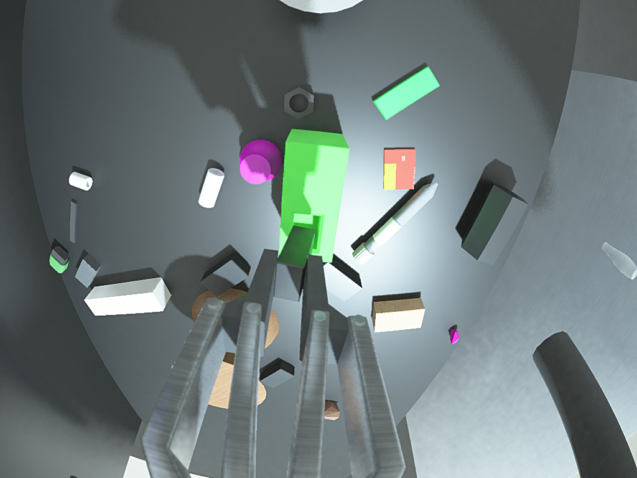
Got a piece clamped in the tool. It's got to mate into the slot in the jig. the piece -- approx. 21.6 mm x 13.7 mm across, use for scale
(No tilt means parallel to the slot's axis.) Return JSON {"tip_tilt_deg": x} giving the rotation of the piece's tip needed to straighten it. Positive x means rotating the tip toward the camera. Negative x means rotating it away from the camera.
{"tip_tilt_deg": 4}
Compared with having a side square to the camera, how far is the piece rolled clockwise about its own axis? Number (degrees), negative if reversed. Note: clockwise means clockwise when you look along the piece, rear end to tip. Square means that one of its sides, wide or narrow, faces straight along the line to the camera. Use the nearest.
-10
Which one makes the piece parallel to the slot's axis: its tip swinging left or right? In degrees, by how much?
left, 7 degrees
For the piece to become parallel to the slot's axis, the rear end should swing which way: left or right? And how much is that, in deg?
right, 7 degrees
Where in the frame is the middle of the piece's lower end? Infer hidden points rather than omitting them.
(302, 242)
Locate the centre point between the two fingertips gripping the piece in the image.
(291, 270)
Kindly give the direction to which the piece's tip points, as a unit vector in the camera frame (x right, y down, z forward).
[0.12, -0.44, 0.89]
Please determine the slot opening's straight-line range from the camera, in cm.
19.2 cm
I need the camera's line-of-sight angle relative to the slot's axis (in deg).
30 degrees
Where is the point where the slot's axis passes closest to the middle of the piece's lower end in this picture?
(304, 242)
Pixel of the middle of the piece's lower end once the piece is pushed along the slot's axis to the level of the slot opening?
(303, 233)
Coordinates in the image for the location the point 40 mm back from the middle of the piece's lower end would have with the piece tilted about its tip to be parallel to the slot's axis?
(299, 284)
